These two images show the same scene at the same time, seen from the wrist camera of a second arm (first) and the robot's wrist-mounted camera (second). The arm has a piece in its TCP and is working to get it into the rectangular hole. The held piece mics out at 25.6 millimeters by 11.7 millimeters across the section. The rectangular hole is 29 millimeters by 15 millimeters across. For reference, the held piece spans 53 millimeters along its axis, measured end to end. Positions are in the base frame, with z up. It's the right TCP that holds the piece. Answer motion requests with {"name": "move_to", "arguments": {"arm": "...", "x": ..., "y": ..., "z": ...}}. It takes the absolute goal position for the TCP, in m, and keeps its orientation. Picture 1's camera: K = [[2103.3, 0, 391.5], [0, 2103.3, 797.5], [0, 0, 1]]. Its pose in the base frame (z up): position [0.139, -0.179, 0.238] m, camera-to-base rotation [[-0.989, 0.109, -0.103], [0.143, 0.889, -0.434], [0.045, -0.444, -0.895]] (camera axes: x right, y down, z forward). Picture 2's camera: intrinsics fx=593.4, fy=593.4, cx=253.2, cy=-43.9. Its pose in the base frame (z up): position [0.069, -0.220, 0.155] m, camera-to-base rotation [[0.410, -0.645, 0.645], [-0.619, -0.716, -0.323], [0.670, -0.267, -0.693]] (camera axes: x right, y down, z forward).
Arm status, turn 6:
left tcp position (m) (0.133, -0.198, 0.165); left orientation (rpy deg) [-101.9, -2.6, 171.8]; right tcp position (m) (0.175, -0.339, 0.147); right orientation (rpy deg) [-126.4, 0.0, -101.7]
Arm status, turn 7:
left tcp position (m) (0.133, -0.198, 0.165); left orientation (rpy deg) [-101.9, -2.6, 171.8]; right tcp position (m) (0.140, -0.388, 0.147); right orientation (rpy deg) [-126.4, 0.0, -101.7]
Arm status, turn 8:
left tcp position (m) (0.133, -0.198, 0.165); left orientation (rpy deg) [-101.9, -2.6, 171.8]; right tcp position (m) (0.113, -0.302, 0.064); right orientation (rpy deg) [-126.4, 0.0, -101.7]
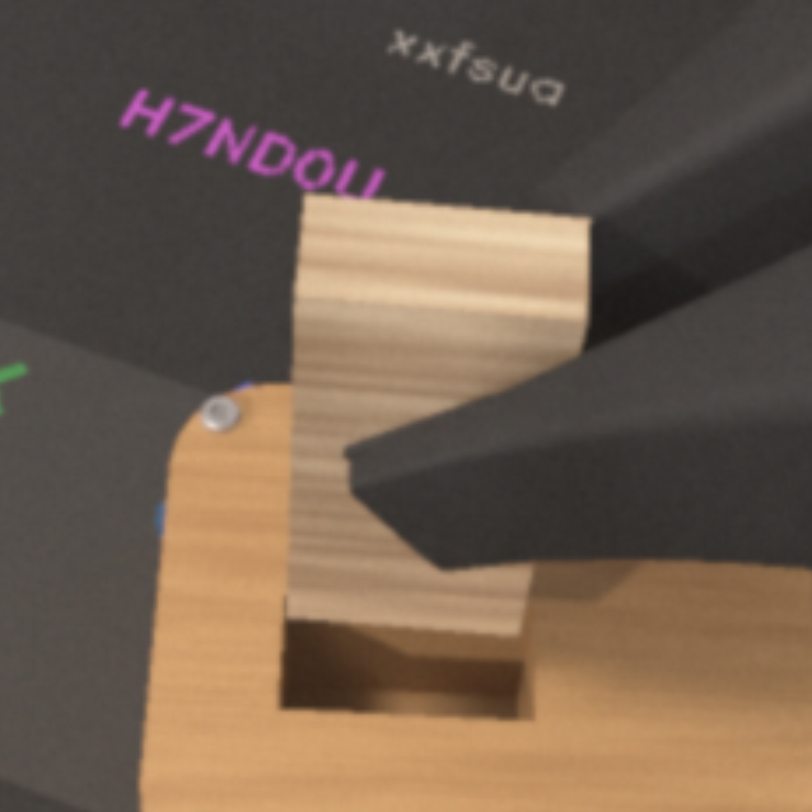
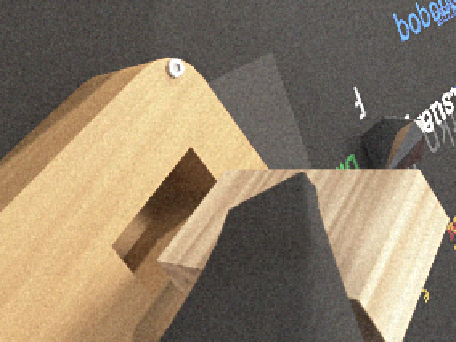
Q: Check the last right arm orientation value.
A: [-126.4, 0.0, -101.7]

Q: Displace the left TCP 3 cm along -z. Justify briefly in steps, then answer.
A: Now at (0.133, -0.198, 0.165)
Move by (0.000, 0.000, -0.030)
x: 0.133 + 0.000 = 0.133
y: -0.198 + 0.000 = -0.198
z: 0.165 - 0.030 = 0.135
=> {"name": "move_to", "arguments": {"arm": "left", "x": 0.133, "y": -0.198, "z": 0.135}}

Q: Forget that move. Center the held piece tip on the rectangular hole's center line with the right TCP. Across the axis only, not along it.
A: {"name": "move_to", "arguments": {"arm": "right", "x": 0.113, "y": -0.297, "z": 0.064}}
